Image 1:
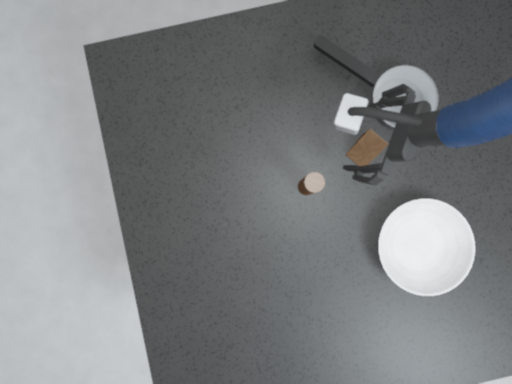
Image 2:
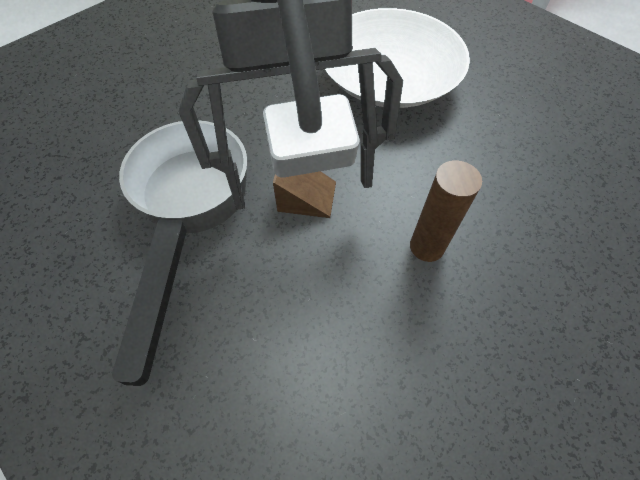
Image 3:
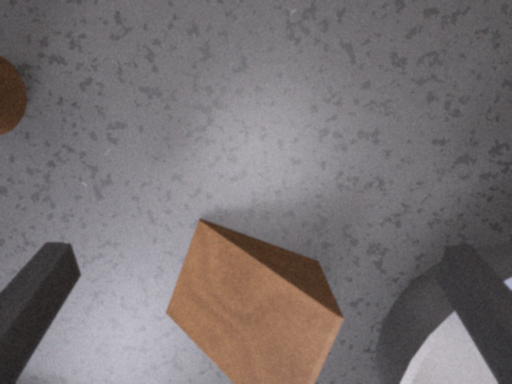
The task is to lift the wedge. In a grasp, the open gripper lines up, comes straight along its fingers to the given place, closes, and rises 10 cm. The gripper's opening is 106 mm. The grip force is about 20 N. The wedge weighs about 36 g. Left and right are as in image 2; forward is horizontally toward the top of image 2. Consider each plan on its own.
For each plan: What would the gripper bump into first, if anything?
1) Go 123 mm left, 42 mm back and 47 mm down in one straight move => The pan
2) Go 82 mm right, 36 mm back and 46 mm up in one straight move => The cylinder
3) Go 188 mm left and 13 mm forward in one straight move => The wedge
